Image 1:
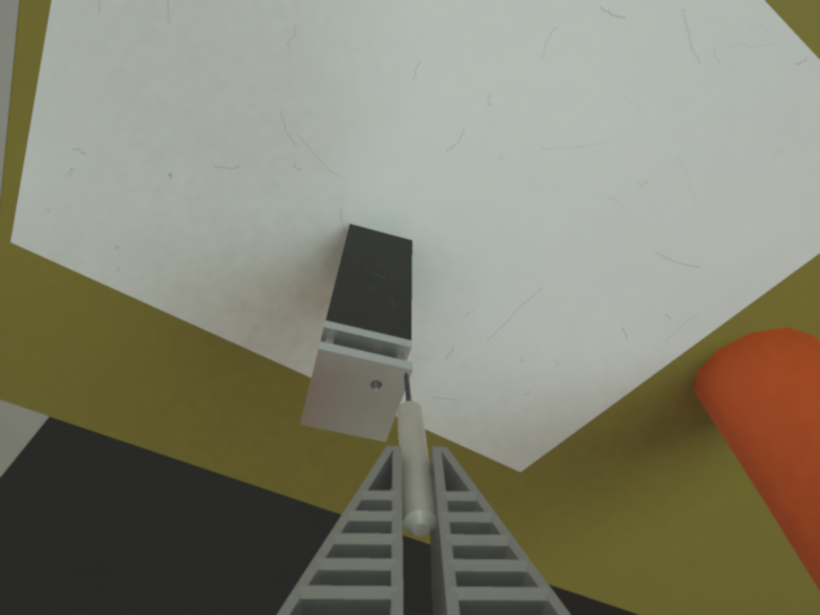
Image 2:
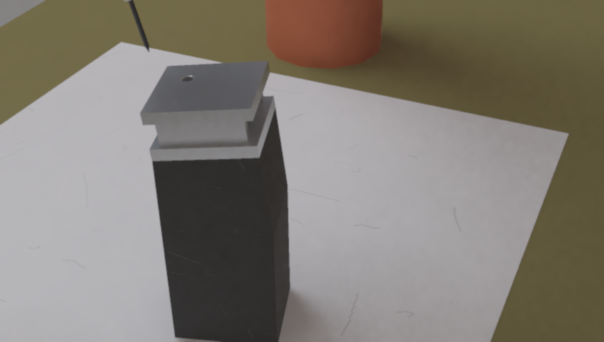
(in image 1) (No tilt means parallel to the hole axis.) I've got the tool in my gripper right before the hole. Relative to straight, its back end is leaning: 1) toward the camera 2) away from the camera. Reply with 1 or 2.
1
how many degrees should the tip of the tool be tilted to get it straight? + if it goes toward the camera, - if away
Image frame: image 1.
+6°
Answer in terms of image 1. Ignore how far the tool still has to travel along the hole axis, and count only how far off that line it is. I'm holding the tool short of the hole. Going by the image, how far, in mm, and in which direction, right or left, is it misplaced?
11.0 mm, right
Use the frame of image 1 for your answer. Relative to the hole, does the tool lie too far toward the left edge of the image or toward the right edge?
It lies too far toward the right edge.
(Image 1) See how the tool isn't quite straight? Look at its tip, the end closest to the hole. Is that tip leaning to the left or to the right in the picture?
Left
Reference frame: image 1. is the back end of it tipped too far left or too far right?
right
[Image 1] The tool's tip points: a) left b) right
a
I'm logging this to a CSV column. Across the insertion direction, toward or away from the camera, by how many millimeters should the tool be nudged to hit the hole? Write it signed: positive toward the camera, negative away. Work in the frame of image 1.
-12.8
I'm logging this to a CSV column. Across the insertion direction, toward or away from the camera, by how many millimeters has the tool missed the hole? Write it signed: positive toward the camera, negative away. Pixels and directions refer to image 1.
12.8
